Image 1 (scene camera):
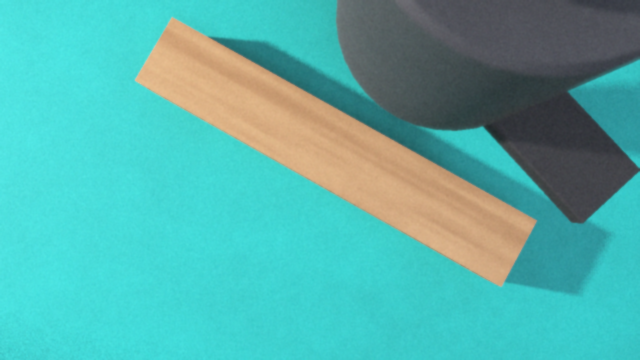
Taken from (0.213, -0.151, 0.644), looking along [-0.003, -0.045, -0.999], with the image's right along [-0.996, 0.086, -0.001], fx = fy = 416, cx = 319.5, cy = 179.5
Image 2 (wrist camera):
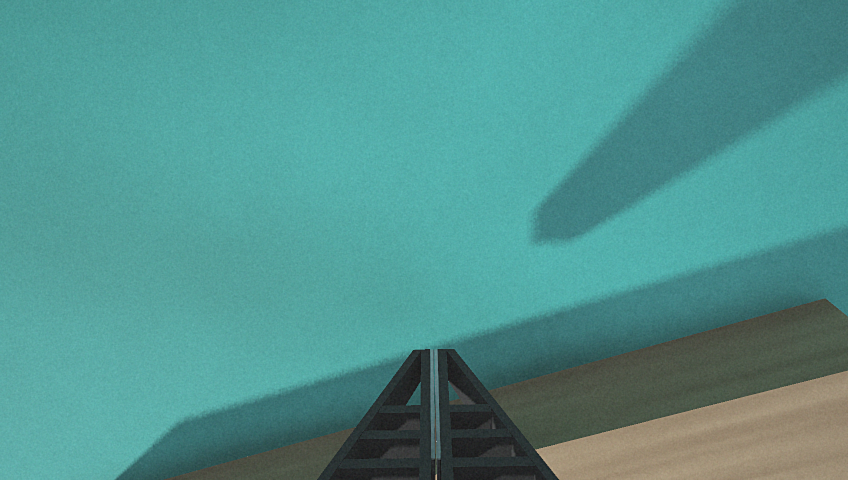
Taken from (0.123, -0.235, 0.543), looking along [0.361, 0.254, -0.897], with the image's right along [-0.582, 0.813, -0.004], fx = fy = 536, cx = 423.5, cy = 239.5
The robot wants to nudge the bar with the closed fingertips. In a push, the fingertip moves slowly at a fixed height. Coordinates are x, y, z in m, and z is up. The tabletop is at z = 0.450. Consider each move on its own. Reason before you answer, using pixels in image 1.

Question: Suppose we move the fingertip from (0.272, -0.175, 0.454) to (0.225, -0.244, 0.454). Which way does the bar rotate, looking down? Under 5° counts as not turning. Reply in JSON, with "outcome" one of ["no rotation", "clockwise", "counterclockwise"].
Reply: Center of mass: (333, 152)
Path: (186, 159) to (277, 2)
Looking along the push, its line passes 0.057 m left of the center of mass.
Pushing on the left turns it clockwise.
Answer: {"outcome": "clockwise"}

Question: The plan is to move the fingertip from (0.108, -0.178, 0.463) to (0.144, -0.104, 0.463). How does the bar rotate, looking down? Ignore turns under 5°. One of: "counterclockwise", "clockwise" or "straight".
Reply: Center of mass: (333, 152)
Path: (554, 117) to (489, 293)
Looking along the push, its line passes 0.085 m left of the center of mass.
Pushing on the left turns it clockwise.
Answer: clockwise

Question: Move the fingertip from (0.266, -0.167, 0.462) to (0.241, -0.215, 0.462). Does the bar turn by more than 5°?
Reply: Center of mass: (333, 152)
Path: (196, 173) to (245, 62)
Looking along the push, its line passes 0.052 m left of the center of mass.
Pushing on the left turns it clockwise.
Answer: Yes.

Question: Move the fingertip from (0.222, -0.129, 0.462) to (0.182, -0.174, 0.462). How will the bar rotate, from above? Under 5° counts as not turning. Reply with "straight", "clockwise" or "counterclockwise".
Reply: Center of mass: (333, 152)
Path: (304, 250) to (385, 140)
Looking along the push, its line passes 0.015 m right of the center of mass.
Pushing on the right turns it counterclockwise.
Answer: counterclockwise

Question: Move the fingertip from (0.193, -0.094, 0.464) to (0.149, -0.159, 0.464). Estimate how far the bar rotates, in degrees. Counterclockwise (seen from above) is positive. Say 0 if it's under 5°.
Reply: Center of mass: (333, 152)
Path: (379, 327) to (466, 168)
Looking along the push, its line passes 0.054 m right of the center of mass.
Pushing on the right turns it counterclockwise.
Answer: 23
